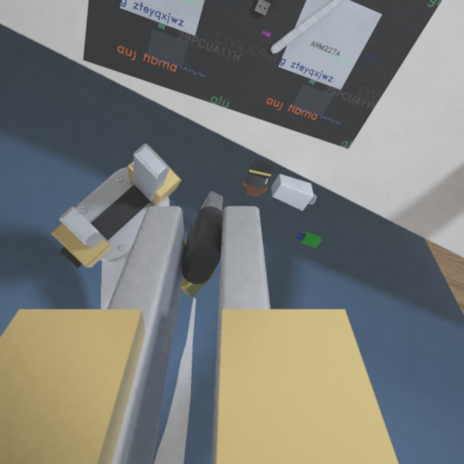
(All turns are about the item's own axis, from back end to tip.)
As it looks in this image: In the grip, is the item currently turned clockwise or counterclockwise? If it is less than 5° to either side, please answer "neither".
clockwise
